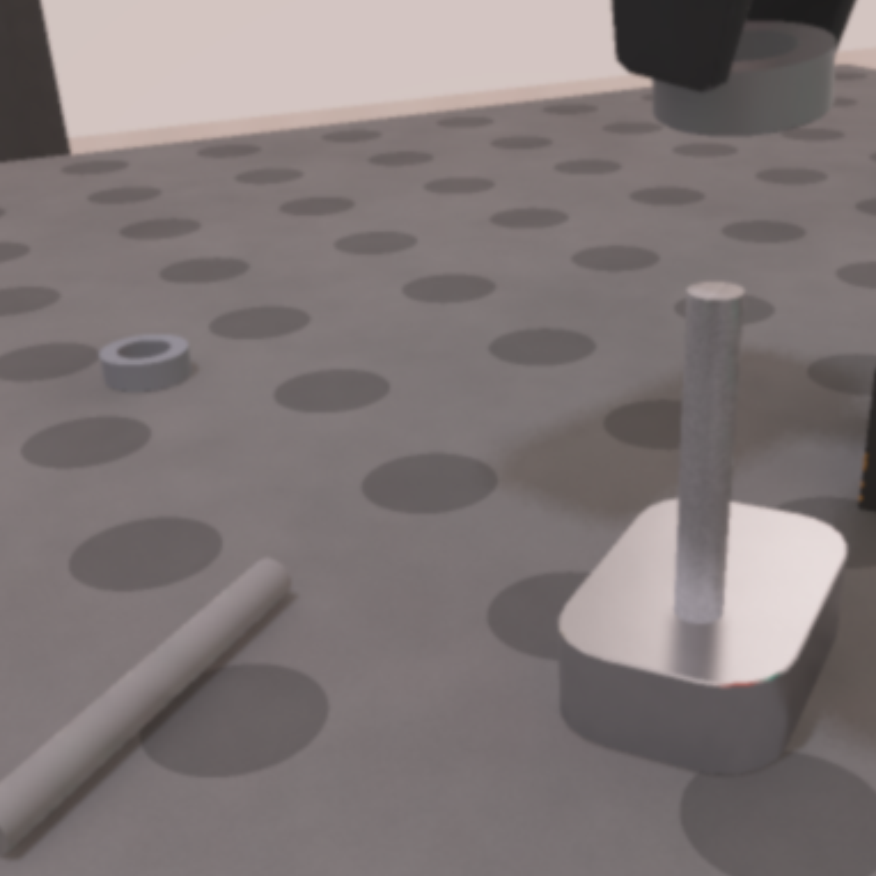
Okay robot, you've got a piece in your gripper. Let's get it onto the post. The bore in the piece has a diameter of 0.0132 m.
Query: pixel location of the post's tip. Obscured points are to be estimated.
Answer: [715, 290]
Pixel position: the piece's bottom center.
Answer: [741, 108]
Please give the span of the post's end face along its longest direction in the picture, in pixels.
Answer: 57
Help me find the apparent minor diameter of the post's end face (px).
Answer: 18
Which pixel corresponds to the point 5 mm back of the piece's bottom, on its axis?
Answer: [742, 65]
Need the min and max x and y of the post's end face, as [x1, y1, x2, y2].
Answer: [687, 281, 744, 299]
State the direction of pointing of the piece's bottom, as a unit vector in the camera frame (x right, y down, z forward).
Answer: [0.09, 0.81, 0.58]
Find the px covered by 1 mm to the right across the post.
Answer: 8.0
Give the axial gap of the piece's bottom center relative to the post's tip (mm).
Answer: 21.5
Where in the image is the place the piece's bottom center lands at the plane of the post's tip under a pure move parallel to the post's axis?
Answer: [731, 281]
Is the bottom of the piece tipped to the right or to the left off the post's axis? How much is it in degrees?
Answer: 3 degrees right
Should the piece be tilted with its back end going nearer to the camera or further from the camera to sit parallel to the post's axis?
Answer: further
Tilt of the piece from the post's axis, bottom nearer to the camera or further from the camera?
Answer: further
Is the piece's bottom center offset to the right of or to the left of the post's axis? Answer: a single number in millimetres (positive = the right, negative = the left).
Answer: 1.9
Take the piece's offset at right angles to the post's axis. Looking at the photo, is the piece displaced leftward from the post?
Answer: No
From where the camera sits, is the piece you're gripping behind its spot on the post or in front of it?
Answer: Behind
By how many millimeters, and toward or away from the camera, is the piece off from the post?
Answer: 3.8 mm away from the camera.
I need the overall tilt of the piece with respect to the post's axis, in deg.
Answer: 8
